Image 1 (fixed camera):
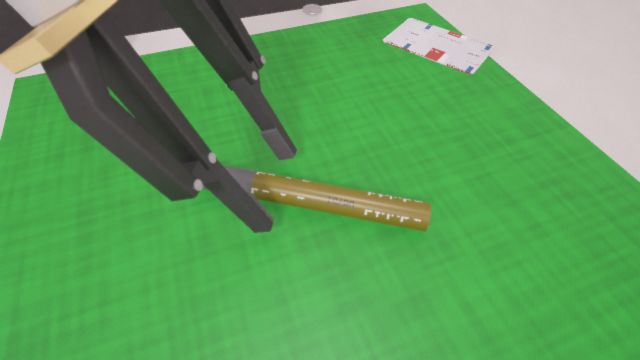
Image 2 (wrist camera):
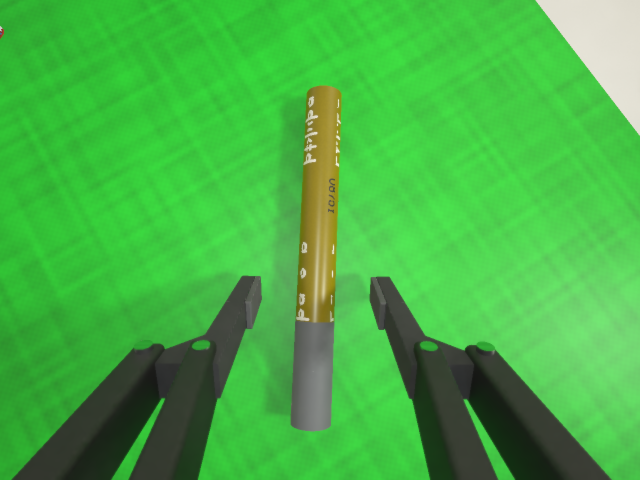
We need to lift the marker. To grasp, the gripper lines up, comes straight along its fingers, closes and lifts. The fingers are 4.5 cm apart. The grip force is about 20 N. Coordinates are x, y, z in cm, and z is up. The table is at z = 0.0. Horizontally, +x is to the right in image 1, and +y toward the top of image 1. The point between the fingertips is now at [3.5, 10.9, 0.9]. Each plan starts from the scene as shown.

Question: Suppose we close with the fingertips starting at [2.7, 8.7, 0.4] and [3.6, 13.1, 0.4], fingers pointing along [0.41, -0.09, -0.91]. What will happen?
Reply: It's held firmly, and lifts cleanly.

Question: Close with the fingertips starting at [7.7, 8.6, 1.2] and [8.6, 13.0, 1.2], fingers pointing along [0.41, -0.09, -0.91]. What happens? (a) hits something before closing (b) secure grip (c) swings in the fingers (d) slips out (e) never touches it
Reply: b

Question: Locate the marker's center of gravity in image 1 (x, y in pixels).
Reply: [304, 194]
